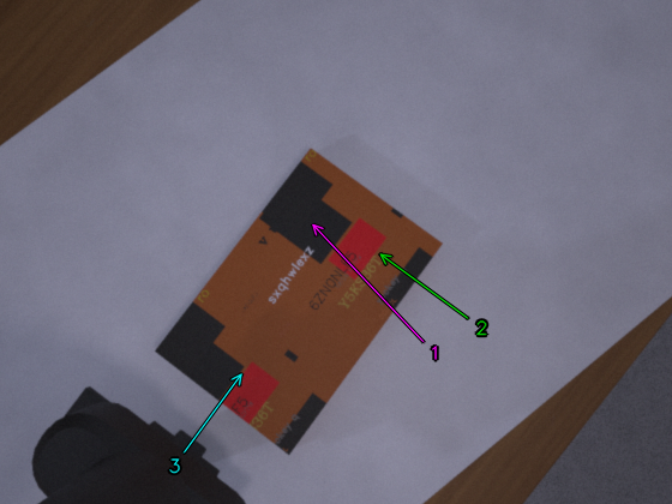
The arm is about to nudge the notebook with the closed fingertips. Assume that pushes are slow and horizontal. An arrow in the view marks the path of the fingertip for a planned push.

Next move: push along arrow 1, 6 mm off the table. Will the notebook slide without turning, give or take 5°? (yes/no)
no
